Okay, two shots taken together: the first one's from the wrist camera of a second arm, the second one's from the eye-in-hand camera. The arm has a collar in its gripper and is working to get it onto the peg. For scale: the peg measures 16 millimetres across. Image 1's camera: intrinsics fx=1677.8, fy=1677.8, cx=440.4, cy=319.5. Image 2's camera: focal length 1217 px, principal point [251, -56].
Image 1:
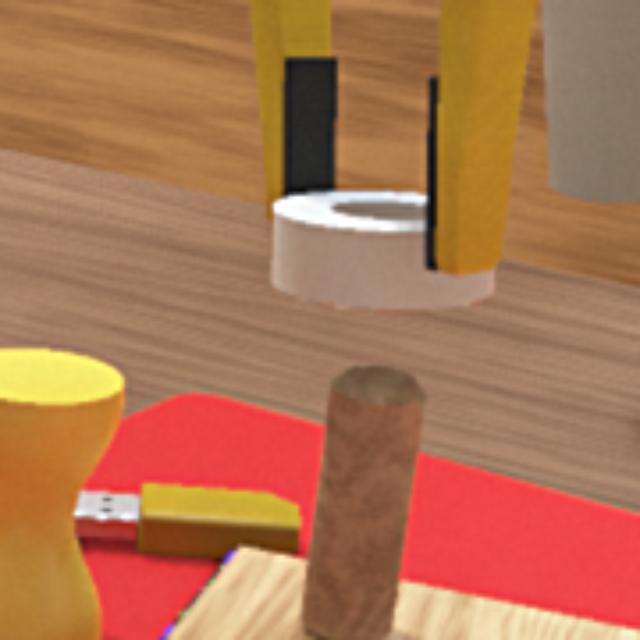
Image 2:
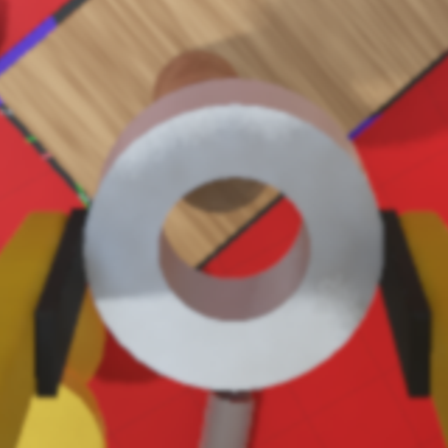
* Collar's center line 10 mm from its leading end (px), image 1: [385, 224]

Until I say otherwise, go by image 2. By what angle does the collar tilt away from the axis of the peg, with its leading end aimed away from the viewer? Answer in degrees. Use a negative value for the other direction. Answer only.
-1
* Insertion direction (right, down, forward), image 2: [-0.12, -0.10, 0.99]

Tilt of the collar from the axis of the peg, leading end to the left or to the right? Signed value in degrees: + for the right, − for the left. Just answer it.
6

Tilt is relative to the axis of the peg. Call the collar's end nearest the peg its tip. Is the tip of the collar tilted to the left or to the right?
The tip is tilted to the right.
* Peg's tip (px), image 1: [380, 377]
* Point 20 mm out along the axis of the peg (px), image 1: [396, 259]
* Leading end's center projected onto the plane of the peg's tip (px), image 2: [221, 177]
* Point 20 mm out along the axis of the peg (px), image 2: [236, 207]
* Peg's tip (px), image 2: [221, 163]
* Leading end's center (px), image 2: [232, 212]
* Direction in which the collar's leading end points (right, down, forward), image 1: [-0.05, 0.97, 0.23]
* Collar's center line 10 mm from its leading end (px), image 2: [234, 242]
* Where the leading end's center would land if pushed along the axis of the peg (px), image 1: [370, 377]
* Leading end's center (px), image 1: [383, 286]

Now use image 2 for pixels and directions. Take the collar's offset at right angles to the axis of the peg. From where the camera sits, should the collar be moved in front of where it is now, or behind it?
in front

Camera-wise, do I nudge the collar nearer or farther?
nearer

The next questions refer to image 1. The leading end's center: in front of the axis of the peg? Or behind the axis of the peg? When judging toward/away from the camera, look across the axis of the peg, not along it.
In front
